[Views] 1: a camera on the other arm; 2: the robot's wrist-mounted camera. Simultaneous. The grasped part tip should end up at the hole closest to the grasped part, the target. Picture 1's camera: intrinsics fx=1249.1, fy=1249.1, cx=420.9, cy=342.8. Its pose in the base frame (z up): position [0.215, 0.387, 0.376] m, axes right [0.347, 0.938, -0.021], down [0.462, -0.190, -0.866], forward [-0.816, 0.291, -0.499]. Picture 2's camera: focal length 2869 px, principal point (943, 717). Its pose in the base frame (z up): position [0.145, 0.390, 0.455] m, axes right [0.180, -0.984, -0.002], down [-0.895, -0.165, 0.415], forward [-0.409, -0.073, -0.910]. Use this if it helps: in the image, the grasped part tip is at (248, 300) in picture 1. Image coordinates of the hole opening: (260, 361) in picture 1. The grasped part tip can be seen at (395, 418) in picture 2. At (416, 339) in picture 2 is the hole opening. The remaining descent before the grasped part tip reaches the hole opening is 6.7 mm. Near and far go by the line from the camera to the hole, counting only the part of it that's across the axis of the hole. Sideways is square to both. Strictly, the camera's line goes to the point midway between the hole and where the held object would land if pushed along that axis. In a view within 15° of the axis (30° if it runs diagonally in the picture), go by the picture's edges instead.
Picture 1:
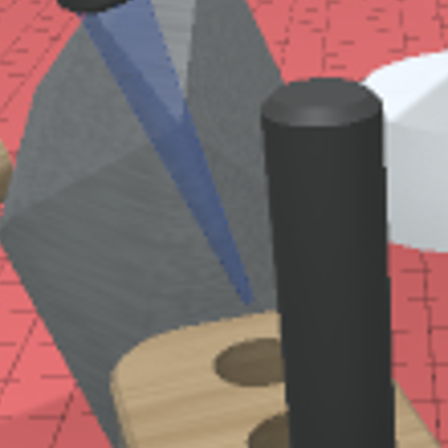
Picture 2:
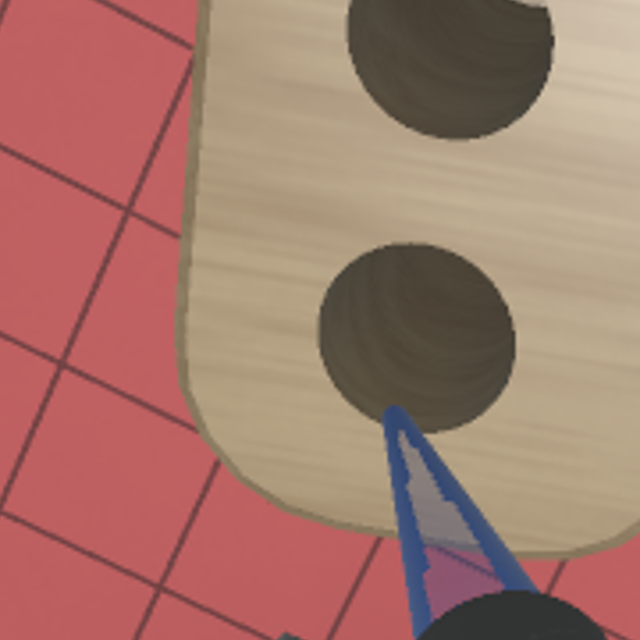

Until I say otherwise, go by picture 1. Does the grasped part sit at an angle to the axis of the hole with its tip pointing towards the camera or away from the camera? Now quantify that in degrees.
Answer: away, 7 degrees
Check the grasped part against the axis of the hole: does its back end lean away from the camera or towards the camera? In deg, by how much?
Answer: towards, 7 degrees
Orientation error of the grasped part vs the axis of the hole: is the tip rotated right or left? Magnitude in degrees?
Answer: right, 16 degrees
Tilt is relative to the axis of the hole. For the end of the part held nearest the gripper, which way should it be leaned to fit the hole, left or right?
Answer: right
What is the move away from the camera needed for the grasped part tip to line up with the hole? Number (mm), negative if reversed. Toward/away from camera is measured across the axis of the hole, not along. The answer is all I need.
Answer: -2.1
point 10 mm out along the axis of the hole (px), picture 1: (253, 282)
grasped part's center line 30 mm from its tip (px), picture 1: (140, 63)
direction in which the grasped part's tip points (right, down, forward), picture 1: [0.27, 0.75, 0.61]
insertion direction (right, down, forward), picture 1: [0.02, 0.87, 0.50]
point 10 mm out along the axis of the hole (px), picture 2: (383, 397)
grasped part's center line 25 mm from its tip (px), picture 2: (463, 584)
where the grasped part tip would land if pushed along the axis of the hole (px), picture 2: (416, 378)
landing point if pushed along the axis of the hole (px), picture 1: (254, 353)
